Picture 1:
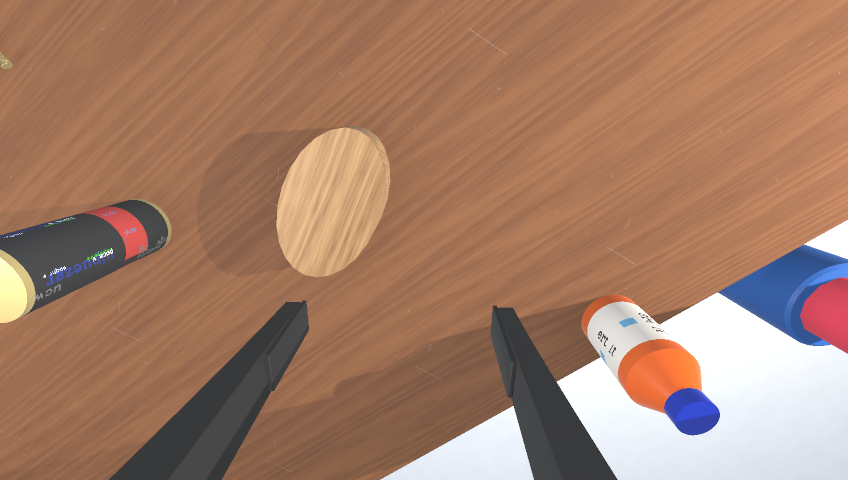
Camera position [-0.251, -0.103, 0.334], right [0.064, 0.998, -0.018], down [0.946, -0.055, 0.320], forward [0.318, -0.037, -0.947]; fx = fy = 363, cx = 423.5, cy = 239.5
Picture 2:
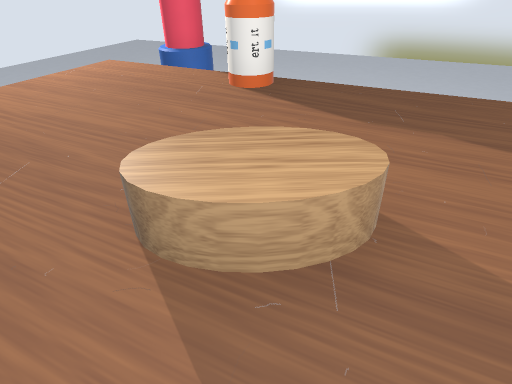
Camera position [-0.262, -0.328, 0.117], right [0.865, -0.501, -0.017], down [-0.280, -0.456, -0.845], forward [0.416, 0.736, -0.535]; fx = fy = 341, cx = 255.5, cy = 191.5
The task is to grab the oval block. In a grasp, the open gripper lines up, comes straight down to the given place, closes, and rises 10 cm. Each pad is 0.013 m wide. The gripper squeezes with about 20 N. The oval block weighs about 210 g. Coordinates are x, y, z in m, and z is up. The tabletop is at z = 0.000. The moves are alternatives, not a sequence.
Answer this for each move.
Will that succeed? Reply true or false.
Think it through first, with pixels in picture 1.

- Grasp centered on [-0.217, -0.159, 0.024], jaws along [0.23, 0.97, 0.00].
Open fingertips: [326, 158] and [407, 171]
Their height above the table: 0.024 m
Way in: a finger hits the oval block at [320, 152].
Answer: false

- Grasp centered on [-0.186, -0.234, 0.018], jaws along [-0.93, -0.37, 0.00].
Open fingertips: [267, 168] and [309, 236]
Their height above the table: 0.018 m
Way in: a finger hits the oval block at [296, 248].
Answer: false
